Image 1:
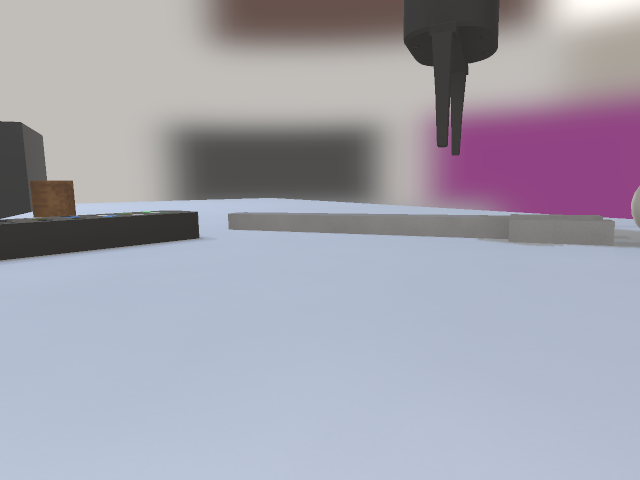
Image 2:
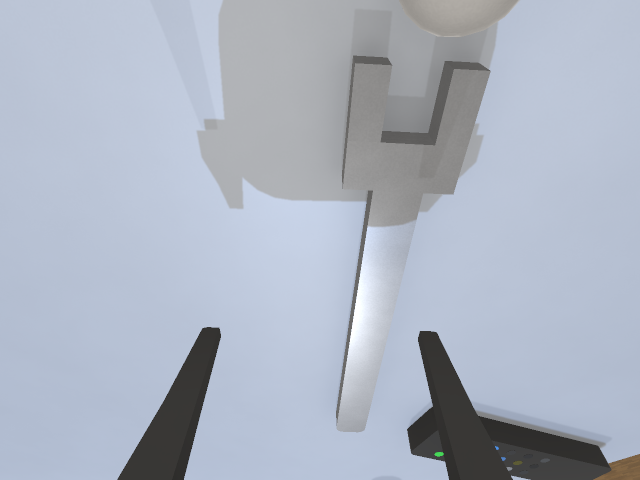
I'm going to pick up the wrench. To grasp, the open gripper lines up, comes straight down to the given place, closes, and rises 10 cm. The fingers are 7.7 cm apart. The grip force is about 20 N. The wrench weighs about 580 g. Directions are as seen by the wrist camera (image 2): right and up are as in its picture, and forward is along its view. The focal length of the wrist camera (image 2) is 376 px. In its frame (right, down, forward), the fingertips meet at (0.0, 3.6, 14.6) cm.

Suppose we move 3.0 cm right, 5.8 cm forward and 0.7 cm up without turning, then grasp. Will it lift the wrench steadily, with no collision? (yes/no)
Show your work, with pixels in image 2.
Open fingertips: (304, 292) and (447, 294)
Their height above the table: 0.4 cm
Way in: clear.
The fingers overlap it by 0.8 cm from their tips.
Width at the pads: 2.0 cm
Once gripped, the pads press on it head-on.
Weight: about 580 g
Center of mass: (374, 294), 0.2 cm horizontally from the middle of where it's gripped
The pads can hold that.
Answer: yes
